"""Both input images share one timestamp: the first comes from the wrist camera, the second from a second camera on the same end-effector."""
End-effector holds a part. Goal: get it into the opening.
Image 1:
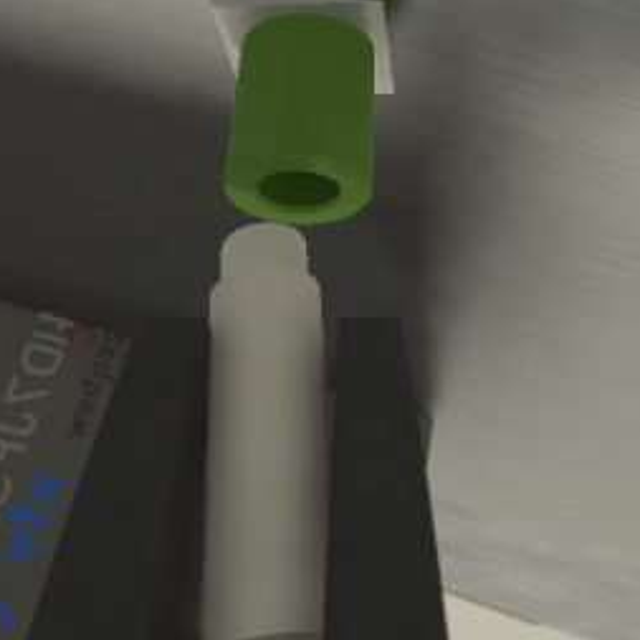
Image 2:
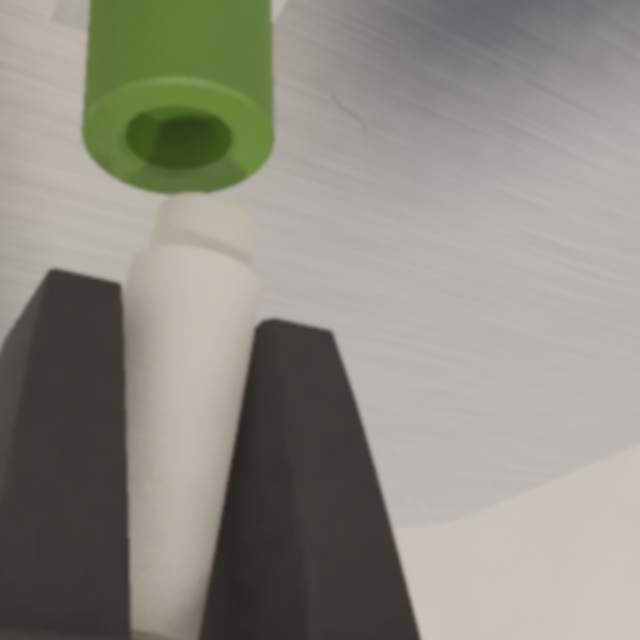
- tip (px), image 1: [264, 245]
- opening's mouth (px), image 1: [298, 193]
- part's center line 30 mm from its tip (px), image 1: [271, 546]
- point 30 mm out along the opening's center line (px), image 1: [277, 481]
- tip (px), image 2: [208, 219]
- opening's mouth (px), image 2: [178, 143]
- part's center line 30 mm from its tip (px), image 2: [142, 539]
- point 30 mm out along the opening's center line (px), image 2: [172, 448]
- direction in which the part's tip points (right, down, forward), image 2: [0.15, -0.92, 0.36]
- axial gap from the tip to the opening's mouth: 6.7 mm
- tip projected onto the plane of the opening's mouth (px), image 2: [208, 157]
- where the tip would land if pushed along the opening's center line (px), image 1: [269, 189]

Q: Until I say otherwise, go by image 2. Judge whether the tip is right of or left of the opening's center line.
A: right

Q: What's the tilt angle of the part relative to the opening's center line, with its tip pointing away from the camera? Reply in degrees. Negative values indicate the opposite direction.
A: -5

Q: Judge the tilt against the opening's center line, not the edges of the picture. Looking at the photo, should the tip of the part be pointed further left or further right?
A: It should be pointed further left.

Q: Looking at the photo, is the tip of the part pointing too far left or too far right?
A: It's pointing too far right.

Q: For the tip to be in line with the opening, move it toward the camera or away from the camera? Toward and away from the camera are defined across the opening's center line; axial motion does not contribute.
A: toward

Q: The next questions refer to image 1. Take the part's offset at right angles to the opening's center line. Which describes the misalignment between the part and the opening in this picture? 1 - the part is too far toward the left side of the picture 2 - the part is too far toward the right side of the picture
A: 1

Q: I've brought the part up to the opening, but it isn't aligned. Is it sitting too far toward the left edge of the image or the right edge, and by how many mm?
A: The left edge, 3.4 mm
